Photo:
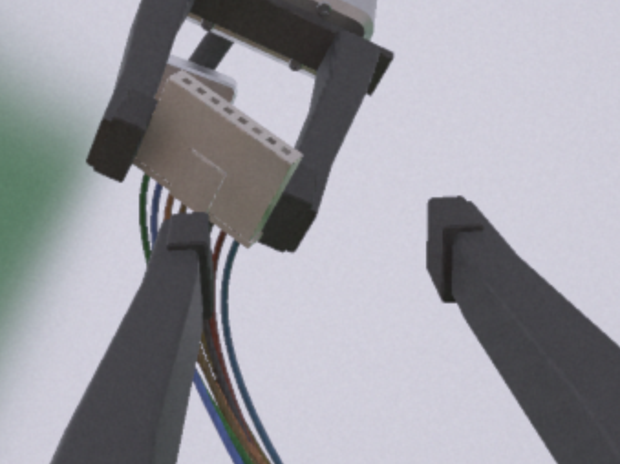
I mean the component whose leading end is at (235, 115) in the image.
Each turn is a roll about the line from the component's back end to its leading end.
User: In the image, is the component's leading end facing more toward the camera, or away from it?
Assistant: toward

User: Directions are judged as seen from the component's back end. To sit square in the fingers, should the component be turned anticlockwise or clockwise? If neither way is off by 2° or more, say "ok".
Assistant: clockwise

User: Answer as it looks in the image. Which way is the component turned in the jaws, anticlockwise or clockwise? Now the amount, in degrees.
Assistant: clockwise, 21°
